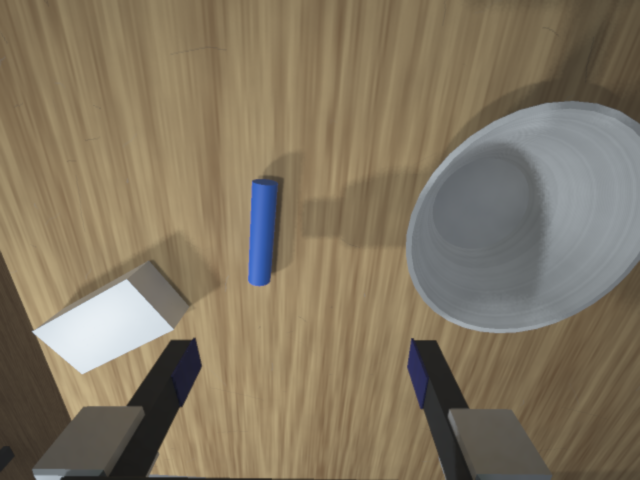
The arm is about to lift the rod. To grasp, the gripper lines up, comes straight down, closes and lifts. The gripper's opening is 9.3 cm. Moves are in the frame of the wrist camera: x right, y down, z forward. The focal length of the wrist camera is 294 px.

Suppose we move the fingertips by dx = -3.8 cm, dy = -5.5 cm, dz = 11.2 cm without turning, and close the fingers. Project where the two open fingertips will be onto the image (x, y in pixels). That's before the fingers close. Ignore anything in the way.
(208, 233) and (320, 233)

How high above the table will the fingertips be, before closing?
1.0 cm

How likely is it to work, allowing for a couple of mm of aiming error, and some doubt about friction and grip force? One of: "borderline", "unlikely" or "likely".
borderline

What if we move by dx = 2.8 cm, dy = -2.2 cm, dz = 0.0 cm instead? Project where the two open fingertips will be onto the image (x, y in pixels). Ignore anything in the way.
(261, 301) and (471, 301)

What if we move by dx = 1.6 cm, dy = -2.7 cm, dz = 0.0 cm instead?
(234, 291) and (444, 291)

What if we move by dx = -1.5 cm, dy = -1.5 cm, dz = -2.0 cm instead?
(136, 333) and (383, 334)

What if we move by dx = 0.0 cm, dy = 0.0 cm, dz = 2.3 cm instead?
(217, 335) and (395, 335)

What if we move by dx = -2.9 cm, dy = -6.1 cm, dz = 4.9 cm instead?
(184, 221) and (336, 220)

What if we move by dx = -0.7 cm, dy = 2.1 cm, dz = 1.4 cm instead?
(198, 383) and (386, 384)
